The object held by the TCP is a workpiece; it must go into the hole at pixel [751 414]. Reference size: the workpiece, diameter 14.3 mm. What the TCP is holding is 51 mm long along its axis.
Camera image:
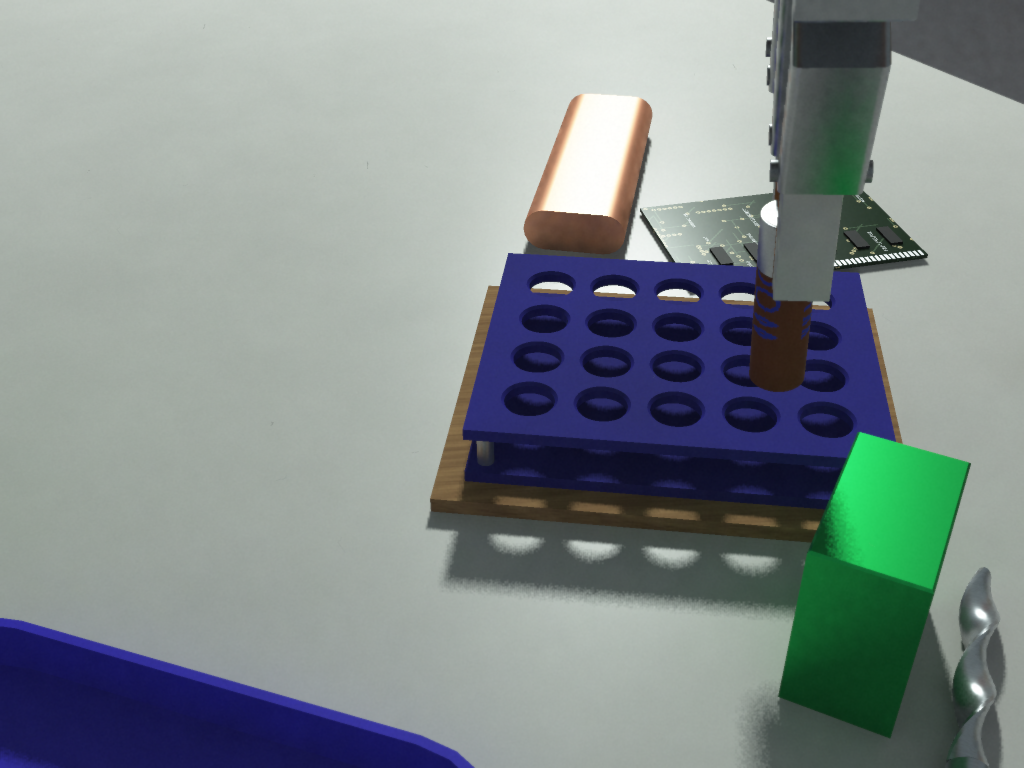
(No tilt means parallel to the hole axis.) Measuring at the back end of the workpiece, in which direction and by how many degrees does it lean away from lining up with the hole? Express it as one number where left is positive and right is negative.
+3°
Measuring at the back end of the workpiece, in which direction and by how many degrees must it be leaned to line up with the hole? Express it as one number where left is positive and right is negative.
-3°
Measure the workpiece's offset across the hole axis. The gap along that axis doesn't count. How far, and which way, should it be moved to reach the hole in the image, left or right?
5 mm left
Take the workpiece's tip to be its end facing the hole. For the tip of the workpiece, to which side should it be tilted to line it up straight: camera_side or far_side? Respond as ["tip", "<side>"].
["tip", "camera_side"]
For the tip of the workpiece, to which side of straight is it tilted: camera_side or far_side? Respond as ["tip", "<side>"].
["tip", "far_side"]
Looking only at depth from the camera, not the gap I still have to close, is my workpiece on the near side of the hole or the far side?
It's on the near side.
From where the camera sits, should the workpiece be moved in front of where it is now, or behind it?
behind
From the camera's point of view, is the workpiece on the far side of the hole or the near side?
The near side
